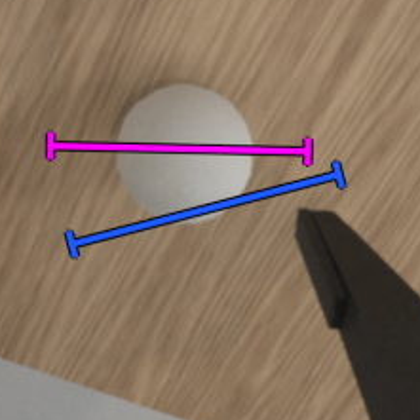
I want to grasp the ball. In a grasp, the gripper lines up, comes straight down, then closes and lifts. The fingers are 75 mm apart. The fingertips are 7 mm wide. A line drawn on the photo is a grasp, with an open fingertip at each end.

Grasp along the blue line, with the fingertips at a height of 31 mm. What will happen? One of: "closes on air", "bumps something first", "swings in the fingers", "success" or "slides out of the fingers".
slides out of the fingers
